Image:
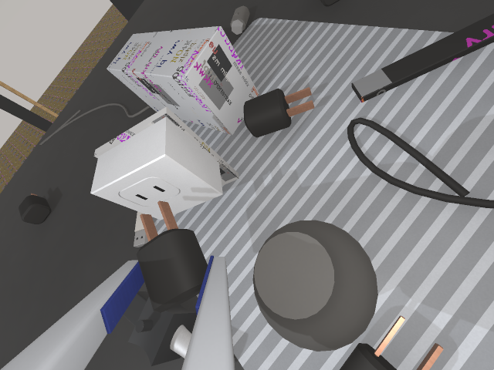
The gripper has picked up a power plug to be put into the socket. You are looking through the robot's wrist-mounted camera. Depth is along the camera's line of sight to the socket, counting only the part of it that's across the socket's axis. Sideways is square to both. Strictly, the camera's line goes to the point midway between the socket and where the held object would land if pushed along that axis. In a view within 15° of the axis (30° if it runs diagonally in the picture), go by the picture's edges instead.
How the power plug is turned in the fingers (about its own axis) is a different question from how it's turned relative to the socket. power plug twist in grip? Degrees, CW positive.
-22°
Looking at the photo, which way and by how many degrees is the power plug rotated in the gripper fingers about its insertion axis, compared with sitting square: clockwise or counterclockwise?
counterclockwise, 22°
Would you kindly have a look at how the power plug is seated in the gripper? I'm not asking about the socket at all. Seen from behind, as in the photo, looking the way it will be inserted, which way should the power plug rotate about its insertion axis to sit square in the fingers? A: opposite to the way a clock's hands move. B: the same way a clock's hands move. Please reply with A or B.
B
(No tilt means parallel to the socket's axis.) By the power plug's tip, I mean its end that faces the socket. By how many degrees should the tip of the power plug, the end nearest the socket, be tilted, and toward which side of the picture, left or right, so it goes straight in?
19° to the right
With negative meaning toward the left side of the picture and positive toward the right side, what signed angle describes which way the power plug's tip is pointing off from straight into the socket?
-19°
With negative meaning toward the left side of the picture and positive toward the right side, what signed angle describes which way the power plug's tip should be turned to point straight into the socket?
+19°
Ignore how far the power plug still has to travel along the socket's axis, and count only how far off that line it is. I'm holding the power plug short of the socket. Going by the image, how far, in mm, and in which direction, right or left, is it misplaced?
2 mm, right
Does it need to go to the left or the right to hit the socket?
left
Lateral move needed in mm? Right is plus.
-2 mm
